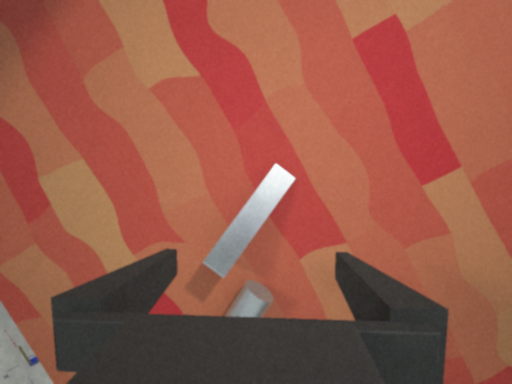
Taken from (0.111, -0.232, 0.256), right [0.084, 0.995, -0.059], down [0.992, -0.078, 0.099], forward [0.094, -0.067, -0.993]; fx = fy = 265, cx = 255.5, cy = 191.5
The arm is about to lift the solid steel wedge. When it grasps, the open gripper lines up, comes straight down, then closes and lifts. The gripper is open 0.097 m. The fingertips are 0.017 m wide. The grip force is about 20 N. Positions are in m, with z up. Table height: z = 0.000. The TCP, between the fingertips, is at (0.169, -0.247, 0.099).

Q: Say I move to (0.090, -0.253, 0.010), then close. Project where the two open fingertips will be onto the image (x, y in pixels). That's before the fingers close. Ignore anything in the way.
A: (194, 145) and (300, 144)

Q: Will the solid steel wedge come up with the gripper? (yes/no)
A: no
